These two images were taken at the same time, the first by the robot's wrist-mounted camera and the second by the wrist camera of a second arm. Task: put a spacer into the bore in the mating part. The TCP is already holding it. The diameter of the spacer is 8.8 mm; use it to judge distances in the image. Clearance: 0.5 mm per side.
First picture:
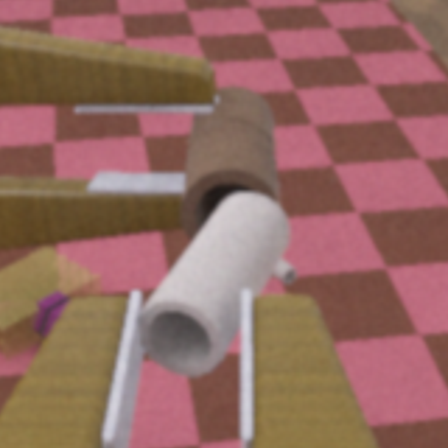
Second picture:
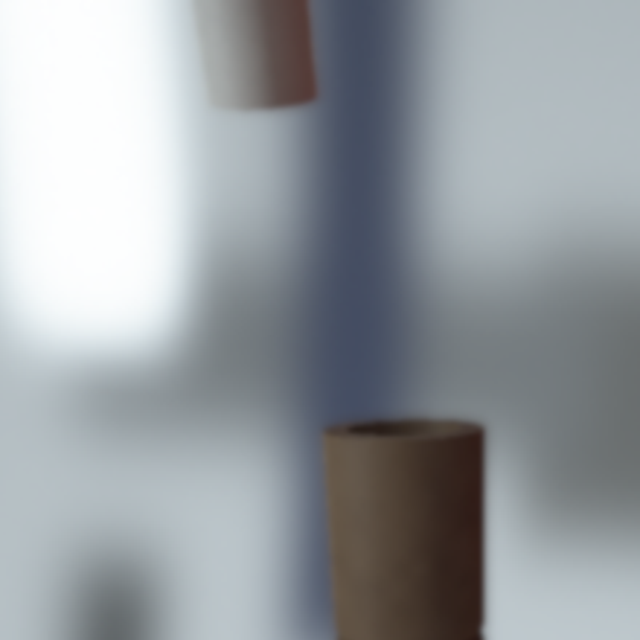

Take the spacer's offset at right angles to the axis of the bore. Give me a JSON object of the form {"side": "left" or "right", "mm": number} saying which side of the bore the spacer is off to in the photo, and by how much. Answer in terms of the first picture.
{"side": "right", "mm": 2.7}

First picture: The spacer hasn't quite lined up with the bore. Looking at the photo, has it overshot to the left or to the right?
It has overshot to the right.

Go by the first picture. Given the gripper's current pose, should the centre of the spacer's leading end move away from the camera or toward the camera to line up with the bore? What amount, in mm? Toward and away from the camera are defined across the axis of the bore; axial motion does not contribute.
Away, 10.7 mm

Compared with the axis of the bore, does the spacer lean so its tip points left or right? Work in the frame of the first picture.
Right

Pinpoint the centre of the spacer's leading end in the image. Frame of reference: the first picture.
(252, 229)

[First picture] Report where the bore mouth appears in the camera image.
(230, 215)

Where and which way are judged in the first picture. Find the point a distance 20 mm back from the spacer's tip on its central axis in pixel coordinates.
(189, 324)

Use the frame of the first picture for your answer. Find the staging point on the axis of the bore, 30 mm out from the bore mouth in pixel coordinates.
(226, 336)

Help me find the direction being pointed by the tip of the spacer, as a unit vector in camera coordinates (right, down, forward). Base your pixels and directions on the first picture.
[0.32, -0.51, 0.80]

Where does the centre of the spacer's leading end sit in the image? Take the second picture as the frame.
(262, 100)

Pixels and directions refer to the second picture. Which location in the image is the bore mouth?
(403, 428)

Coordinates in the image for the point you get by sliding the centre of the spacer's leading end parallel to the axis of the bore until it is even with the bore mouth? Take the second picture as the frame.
(287, 424)

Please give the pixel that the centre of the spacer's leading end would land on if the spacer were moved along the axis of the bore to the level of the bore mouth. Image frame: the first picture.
(251, 143)
